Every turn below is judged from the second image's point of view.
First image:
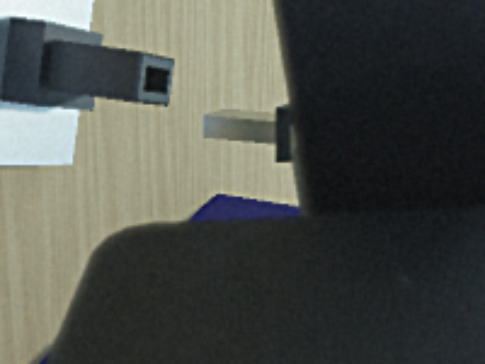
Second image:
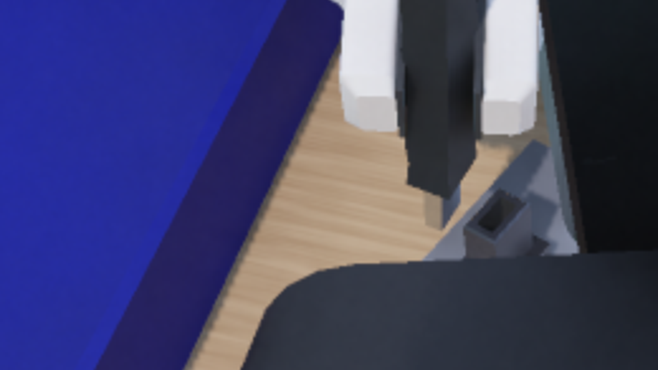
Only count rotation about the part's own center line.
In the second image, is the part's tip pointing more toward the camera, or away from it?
away
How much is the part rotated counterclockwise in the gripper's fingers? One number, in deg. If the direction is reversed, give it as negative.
-25
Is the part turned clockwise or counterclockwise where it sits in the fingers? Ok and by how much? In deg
25 deg clockwise
